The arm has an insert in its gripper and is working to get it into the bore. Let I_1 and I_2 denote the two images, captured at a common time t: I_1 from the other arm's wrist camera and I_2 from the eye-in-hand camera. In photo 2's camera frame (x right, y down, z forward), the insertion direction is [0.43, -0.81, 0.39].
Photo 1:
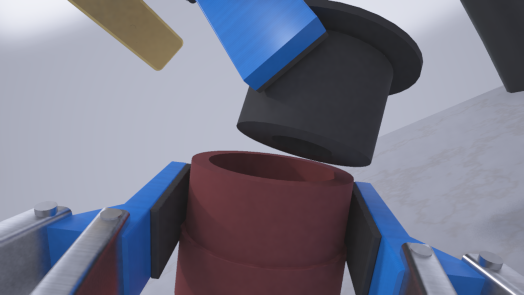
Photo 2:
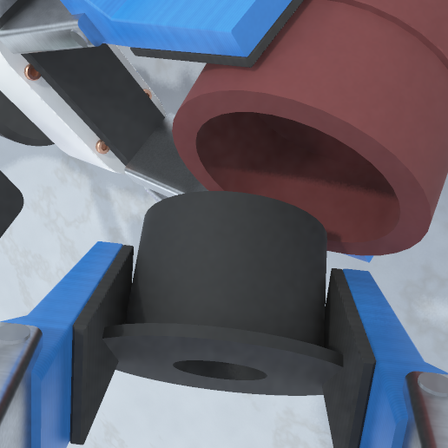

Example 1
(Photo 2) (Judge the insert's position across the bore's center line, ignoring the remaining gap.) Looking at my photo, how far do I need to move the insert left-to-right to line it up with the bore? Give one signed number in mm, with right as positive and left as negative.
+6.2 mm

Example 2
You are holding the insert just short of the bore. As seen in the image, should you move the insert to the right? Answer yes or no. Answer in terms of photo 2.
Yes

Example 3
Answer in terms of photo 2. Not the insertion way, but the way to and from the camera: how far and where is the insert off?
14.8 mm too far from the camera

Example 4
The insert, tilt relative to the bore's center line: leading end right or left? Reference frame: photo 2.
left

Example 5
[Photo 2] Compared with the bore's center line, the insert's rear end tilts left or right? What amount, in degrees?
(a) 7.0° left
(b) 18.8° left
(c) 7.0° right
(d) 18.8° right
d

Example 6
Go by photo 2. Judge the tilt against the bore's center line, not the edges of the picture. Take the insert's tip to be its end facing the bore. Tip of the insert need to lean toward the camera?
Yes

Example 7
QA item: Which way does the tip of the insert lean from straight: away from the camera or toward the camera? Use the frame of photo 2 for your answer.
The tip leans 3.3° away from the camera.
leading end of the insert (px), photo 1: (301,146)
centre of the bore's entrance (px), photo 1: (272,165)
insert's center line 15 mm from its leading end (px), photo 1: (315,98)
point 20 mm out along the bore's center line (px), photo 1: (280,105)
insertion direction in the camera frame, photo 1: [-0.12, 0.98, 0.13]
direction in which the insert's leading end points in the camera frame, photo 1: [-0.29, 0.95, -0.15]
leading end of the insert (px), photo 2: (234,233)
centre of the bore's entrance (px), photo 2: (292,184)
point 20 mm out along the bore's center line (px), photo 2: (250,271)
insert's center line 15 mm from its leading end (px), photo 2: (227,300)
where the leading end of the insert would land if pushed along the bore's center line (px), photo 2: (251,199)
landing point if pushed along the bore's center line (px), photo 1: (297,177)
